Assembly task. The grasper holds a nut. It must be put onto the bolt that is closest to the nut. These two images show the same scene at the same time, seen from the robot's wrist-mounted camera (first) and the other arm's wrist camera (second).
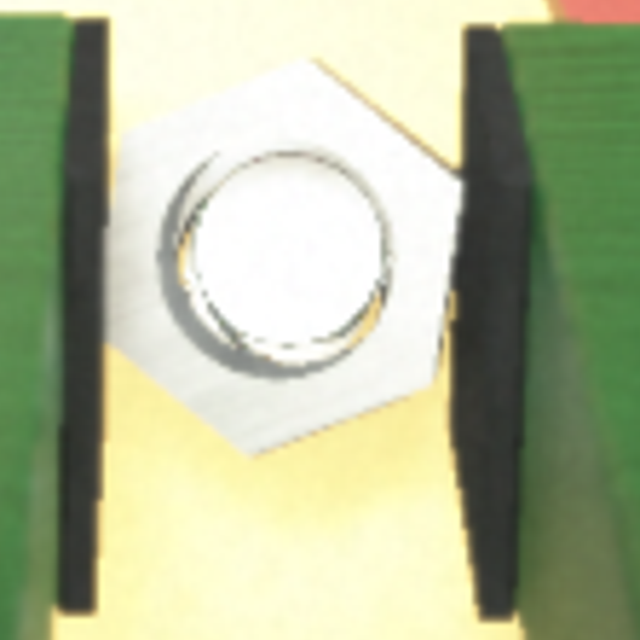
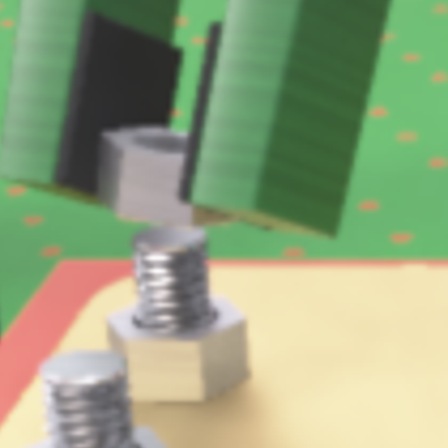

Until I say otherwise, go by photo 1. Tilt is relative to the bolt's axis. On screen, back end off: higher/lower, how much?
Lower, 10°
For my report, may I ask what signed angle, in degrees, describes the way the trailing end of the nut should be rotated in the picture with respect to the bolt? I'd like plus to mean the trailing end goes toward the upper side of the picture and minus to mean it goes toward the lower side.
+10°
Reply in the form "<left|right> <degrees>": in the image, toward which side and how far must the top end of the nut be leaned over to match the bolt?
right 7
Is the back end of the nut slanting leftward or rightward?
It slants leftward.
